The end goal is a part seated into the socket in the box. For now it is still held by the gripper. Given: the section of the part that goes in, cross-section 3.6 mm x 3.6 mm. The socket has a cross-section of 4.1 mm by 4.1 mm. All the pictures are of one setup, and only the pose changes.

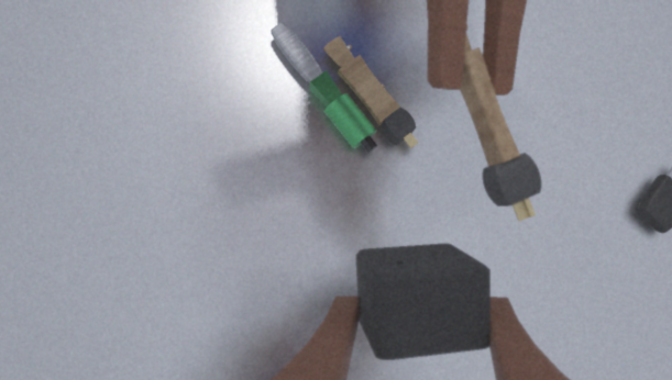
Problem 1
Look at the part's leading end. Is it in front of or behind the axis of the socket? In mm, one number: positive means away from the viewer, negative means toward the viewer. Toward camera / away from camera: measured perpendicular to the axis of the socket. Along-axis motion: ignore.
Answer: +10.5
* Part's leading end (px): (525, 218)
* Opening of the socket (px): (395, 262)

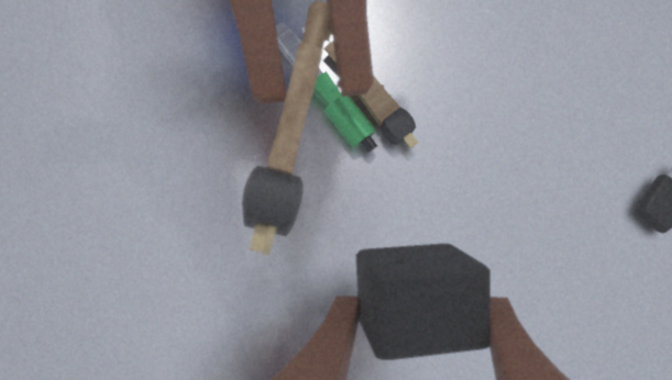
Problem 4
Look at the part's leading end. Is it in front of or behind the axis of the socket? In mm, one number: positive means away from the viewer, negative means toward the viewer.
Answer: -19.8
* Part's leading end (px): (259, 251)
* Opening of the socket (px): (395, 262)

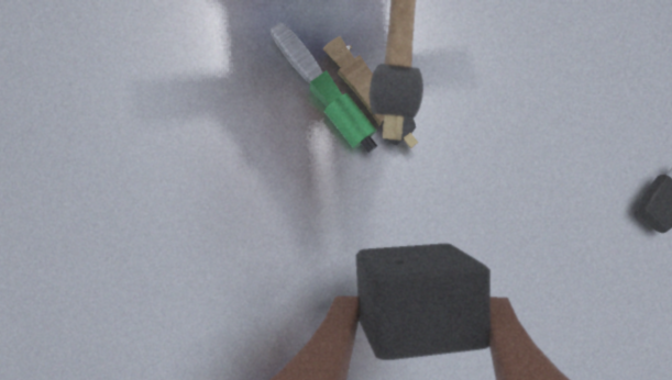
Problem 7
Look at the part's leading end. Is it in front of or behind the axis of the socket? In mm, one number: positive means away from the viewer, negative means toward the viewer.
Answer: -1.6
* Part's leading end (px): (391, 138)
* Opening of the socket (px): (395, 262)

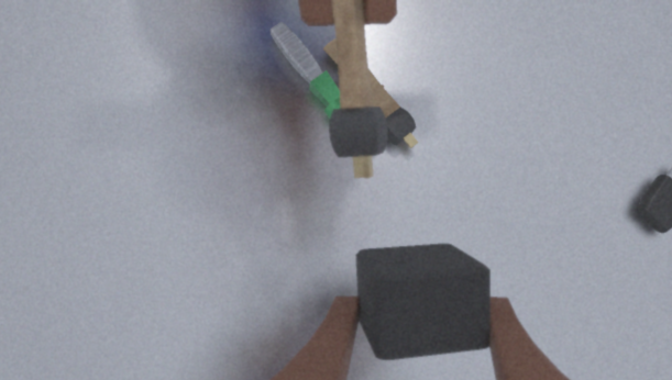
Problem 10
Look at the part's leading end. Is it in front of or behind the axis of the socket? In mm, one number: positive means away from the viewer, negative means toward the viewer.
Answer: -1.4
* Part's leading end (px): (363, 177)
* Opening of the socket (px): (395, 262)

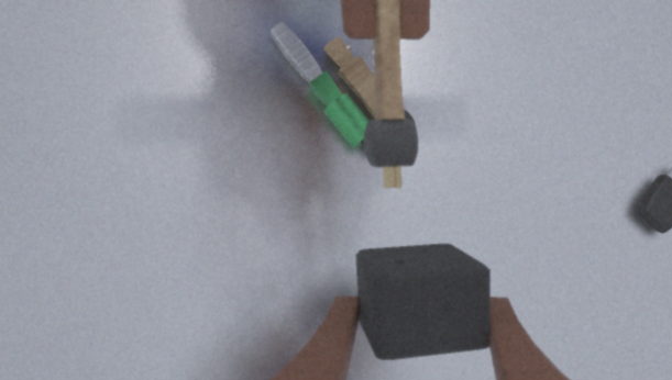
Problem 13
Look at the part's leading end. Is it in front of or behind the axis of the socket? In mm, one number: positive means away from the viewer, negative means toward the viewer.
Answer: 0.0
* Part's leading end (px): (392, 187)
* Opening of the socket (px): (395, 262)

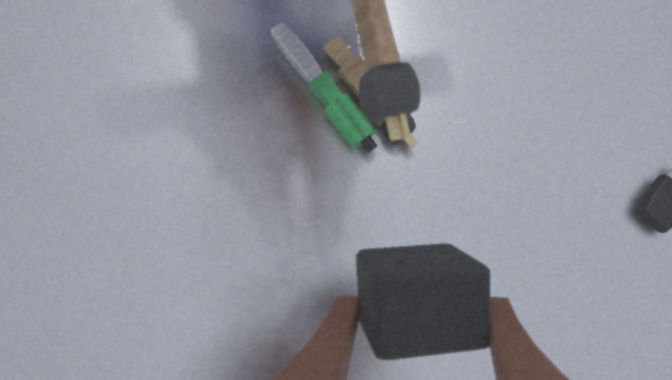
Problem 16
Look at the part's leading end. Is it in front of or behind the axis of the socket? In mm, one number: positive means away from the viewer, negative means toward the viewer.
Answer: -1.8
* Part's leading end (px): (399, 138)
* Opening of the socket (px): (395, 262)

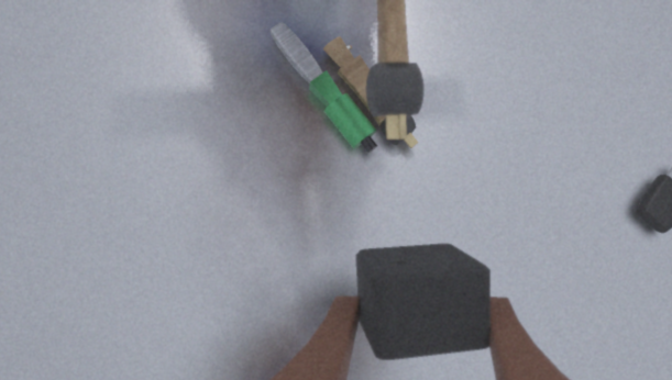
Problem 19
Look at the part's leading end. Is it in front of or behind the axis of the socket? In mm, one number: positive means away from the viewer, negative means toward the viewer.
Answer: -5.1
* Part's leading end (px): (395, 138)
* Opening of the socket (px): (395, 262)

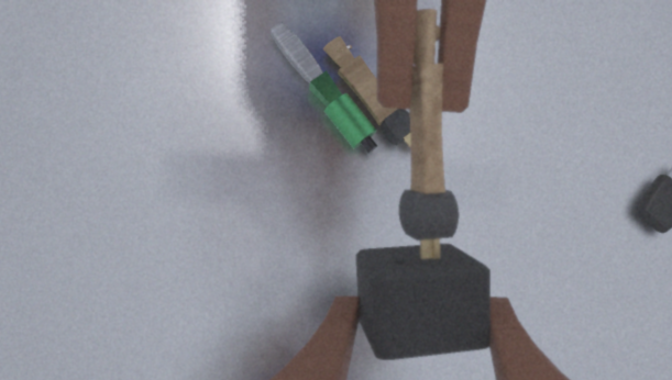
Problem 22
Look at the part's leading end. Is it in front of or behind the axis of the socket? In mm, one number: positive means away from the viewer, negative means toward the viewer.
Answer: -4.5
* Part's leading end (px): (429, 257)
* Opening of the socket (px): (395, 262)
